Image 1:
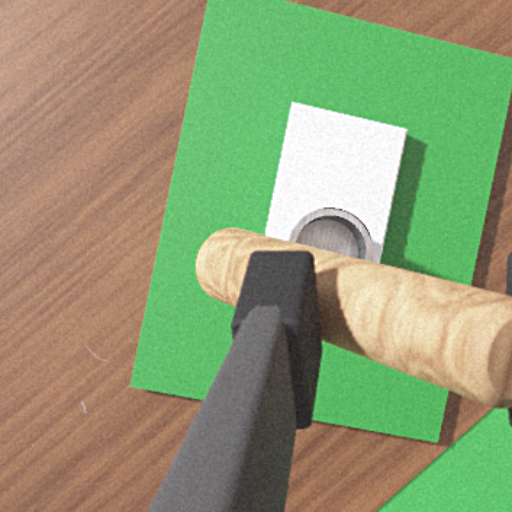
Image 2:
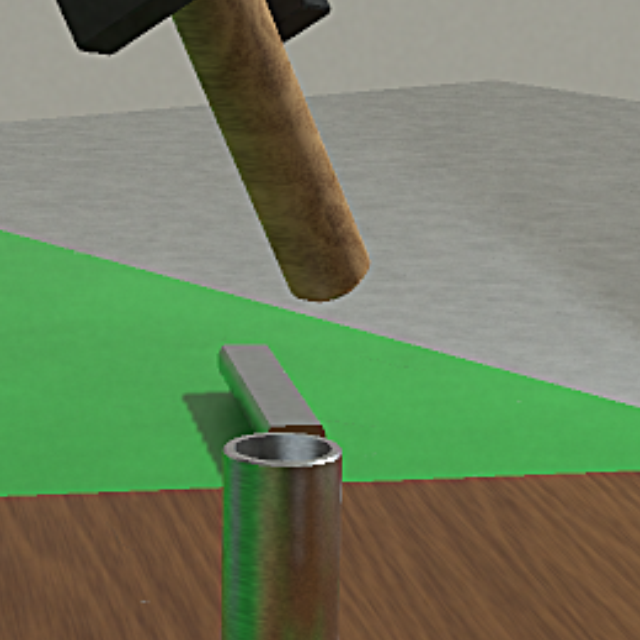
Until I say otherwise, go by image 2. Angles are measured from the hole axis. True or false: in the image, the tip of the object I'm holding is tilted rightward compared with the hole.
True

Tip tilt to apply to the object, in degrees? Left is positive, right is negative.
+20.5°

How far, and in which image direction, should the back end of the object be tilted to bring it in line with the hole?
20.5° to the right

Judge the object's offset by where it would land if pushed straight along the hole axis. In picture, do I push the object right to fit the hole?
No

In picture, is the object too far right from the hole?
Yes

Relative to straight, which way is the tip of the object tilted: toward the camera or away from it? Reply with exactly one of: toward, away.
away

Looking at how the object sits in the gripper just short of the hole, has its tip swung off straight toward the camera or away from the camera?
Its tip has swung 22.3° away from the camera.

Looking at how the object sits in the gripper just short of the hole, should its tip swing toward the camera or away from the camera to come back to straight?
Its tip should swing 22.3° toward the camera.

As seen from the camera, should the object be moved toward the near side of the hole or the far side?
near

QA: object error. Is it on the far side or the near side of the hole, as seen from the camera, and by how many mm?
Far side, 21 mm
